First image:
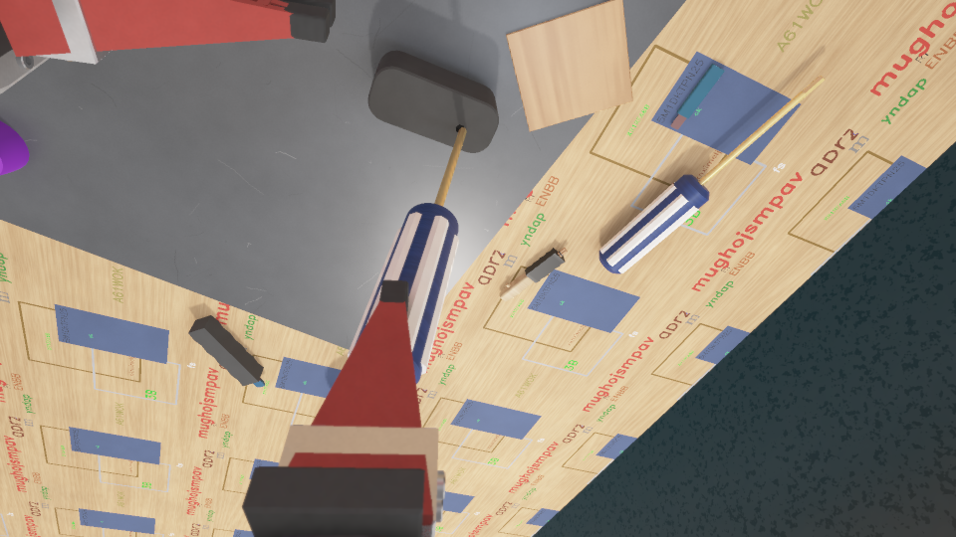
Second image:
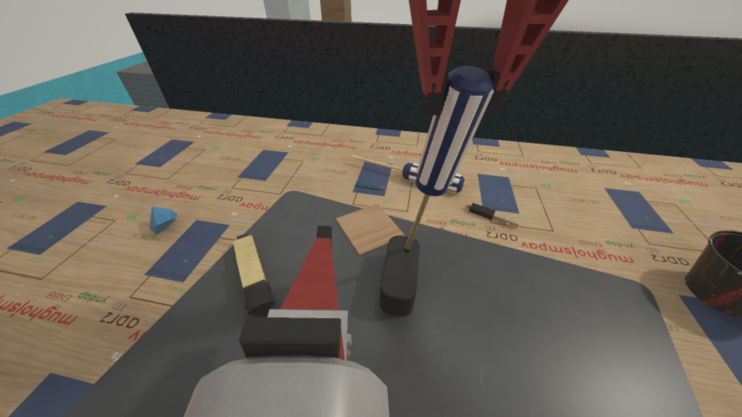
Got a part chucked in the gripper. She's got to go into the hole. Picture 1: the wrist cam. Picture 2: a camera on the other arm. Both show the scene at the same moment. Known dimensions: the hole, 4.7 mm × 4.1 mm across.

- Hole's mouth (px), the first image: (460,128)
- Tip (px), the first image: (463,130)
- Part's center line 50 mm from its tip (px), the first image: (444,185)
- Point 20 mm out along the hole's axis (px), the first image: (460,146)
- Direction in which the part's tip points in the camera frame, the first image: [0.13, -0.67, 0.73]
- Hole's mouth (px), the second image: (406,250)
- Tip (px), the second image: (407,248)
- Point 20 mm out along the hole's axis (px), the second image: (409,234)
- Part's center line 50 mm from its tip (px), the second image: (421,211)
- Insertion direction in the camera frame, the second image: [-0.01, 0.75, 0.66]
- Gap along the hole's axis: 0.4 mm
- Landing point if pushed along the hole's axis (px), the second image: (407,249)
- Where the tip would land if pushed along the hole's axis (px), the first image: (463,130)
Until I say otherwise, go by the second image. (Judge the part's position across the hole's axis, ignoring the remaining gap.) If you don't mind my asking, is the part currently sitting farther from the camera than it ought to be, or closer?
farther
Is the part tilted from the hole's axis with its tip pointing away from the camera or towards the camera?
Away
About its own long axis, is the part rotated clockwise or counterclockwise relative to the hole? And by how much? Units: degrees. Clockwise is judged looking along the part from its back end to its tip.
Hard to tell from this view: probably between 3° counterclockwise and 34° counterclockwise. I'd look again from closer, or from another side.
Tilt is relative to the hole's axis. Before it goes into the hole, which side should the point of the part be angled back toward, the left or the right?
It should be angled back toward the right.
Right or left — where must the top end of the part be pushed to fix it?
It must be pushed to the left.
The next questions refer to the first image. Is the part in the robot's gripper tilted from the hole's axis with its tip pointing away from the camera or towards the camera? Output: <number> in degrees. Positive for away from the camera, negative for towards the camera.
-3
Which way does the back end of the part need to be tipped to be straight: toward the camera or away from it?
The back end needs to be tipped toward the camera.
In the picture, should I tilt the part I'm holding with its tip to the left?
Yes
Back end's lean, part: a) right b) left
b
